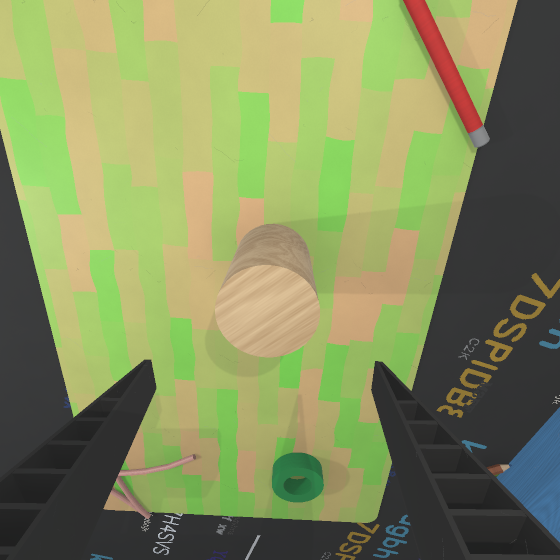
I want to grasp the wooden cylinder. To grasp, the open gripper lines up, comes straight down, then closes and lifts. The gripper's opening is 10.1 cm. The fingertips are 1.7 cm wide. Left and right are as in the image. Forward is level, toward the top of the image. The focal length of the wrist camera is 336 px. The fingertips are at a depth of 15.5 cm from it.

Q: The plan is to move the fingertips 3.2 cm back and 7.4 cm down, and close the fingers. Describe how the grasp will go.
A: It slips out as the fingers close.
